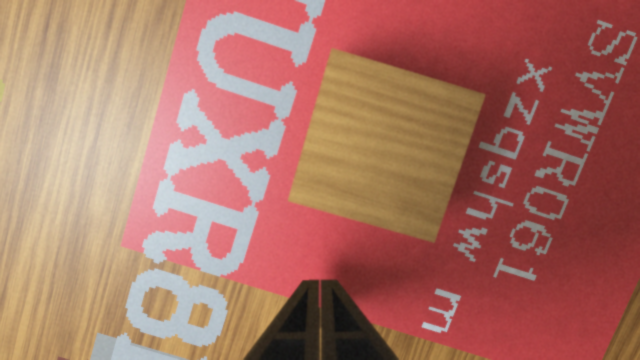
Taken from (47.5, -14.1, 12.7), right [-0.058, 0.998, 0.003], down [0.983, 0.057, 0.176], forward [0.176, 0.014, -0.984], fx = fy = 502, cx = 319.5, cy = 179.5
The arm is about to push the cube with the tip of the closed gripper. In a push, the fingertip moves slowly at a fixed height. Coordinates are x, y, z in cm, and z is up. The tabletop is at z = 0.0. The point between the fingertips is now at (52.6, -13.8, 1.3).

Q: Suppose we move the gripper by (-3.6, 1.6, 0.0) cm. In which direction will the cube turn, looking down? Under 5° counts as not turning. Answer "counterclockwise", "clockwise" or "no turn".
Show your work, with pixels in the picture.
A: The push goes from (320, 306) to (399, 162).
In the picture, it goes mostly up.
The center of mass is at (375, 140).
The push's line passes right of the center of mass.
Pushing up, right of the center of mass, turns it counterclockwise.
Answer: counterclockwise
